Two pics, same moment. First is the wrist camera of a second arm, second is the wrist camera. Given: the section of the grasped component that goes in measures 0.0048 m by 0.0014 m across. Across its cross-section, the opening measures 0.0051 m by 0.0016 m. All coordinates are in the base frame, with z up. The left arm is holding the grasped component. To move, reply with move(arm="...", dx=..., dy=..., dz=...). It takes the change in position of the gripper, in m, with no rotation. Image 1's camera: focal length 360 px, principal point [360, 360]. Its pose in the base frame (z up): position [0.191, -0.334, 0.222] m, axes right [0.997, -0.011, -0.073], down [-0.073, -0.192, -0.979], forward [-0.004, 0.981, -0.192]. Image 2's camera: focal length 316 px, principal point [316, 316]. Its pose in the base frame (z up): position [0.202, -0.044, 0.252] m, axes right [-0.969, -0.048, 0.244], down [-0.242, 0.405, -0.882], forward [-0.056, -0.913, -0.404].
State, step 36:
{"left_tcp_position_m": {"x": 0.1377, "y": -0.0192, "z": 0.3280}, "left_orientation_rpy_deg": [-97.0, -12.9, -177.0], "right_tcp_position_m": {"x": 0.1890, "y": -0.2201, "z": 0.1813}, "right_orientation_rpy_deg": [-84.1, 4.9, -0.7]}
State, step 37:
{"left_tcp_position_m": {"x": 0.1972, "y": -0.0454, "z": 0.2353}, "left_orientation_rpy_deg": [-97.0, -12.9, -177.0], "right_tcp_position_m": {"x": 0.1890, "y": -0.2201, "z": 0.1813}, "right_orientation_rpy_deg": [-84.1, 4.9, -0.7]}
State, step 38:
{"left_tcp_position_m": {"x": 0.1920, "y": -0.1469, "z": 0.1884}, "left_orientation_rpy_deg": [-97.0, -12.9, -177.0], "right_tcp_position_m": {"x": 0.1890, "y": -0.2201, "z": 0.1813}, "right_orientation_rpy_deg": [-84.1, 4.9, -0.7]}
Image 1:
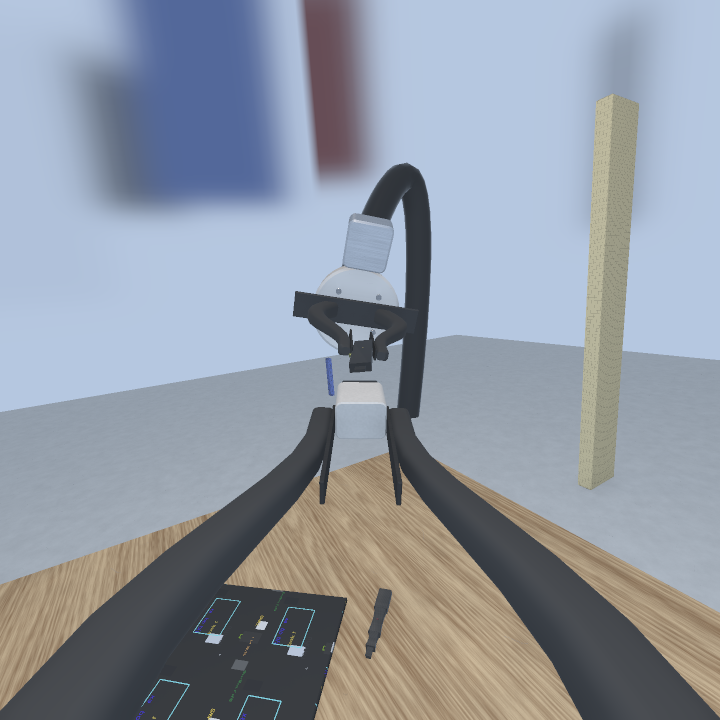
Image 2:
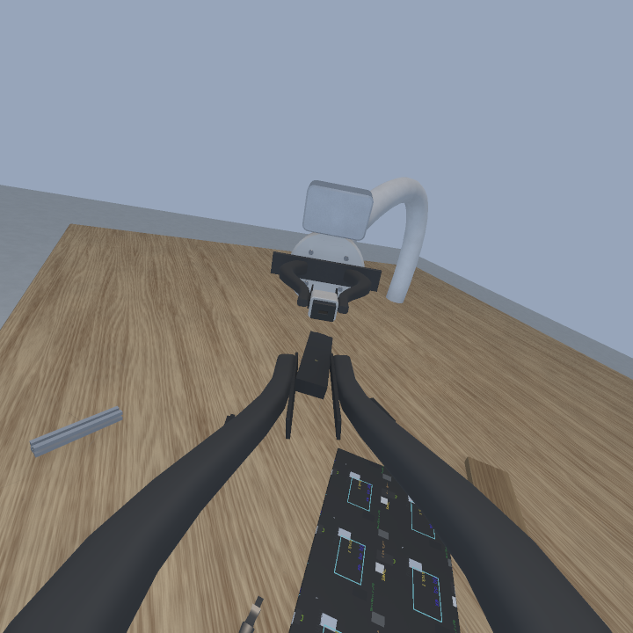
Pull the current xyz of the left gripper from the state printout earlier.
{"x": 0.1920, "y": -0.1469, "z": 0.1884}

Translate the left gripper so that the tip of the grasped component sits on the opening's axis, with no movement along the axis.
move(arm="left", dx=-0.0004, dy=-0.0002, dz=0.0017)

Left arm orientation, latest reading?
[-97.0, -12.9, -177.0]

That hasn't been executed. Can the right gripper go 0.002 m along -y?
move(arm="right", dx=0.0000, dy=-0.0020, dz=0.0000)
